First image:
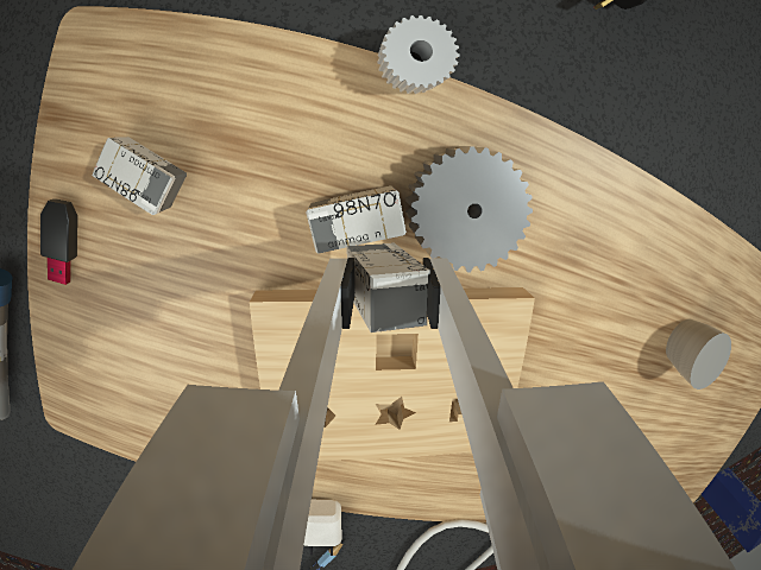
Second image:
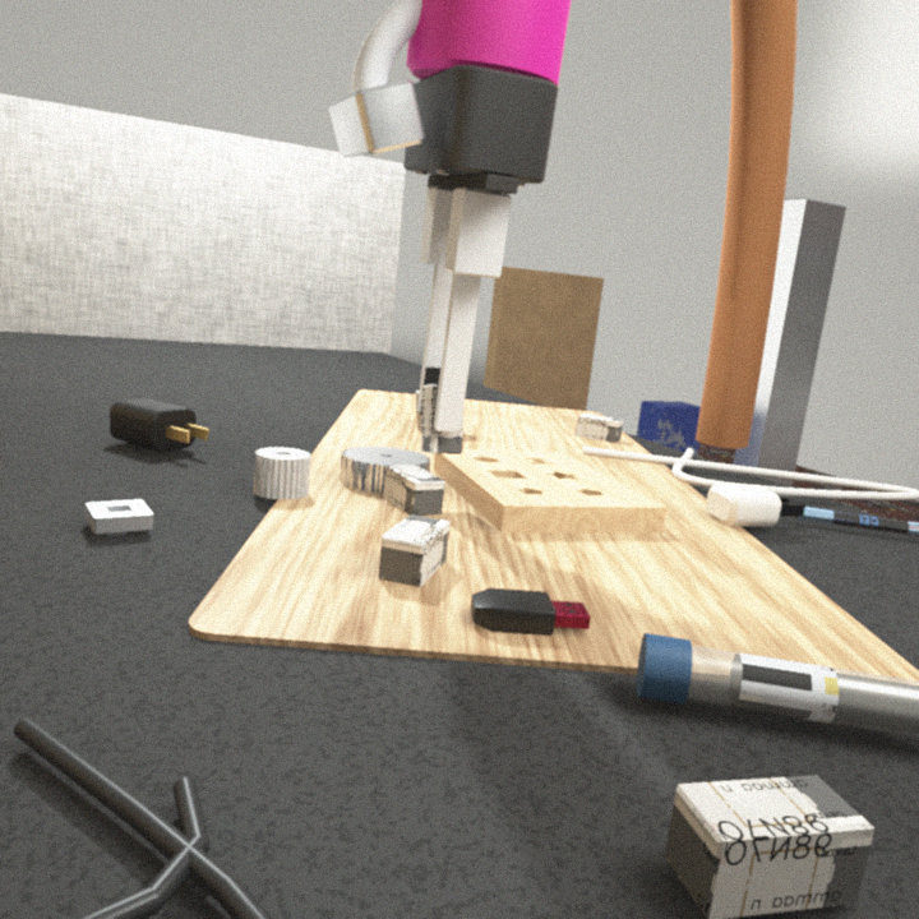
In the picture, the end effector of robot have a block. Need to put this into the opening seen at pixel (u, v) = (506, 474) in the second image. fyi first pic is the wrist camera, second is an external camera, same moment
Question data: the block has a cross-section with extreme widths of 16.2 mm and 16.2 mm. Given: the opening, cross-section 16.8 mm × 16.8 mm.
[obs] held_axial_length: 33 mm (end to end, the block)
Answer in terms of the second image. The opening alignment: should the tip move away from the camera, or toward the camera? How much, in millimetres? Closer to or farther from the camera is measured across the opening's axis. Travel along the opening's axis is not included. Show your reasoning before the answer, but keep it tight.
The second image: tip at (441, 453), opening at (506, 474)
The first image: tip at (370, 267), opening at (396, 352)
Let g be the gap along the axis, d the offset away from the second image's camera, and s the offset to the right in the second image
s ≈ -33.8 mm
In the second image it looks 6.4 mm out along the axis: 0.97 g + 0.22 d + 0.01 s = 6.4
In the first image it looks -1.7 mm across the axis (right is positive): 0.83 d - 0.56 s = -1.7
Solving: g = 12.6 mm, d = -24.9 mm
=> away, 24.9 mm

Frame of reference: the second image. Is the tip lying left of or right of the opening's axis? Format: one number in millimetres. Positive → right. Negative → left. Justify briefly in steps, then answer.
Tip at (441, 453), opening at (506, 474)
Gap along the axis ≈ 12.6 mm
Pushed straight in, it lands at (438, 478)
Its miss has a component of 67.1 px left
Scale that way ≈ 1.98 px/mm
Offset = 67.1 / 1.98 = 33.9 mm
=> -33.9

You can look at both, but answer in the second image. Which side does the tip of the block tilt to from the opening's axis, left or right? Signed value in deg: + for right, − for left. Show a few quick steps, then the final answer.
Tip at (441, 453)
10 mm back along its center line: (441, 432)
If it were straight, that would be at (443, 433)
The difference has a component of 1.6 px left
At about 2.06 px/mm, that's 1.6 / 2.06 = 0.8 mm
Its tail end leans asin(0.8 / 10) = 5° that way, so its tip points right
=> 5

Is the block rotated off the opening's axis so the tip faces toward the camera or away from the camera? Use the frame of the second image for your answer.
toward

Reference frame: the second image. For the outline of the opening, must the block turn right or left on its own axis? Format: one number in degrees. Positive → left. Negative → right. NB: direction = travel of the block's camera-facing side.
1
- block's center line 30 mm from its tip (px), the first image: (397, 298)
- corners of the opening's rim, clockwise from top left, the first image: (376, 334), (418, 333), (415, 369), (375, 370)
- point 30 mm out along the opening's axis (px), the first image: (407, 395)
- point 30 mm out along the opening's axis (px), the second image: (513, 417)
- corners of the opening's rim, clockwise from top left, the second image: (486, 469), (515, 470), (527, 478), (497, 478)
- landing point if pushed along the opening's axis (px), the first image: (368, 256)
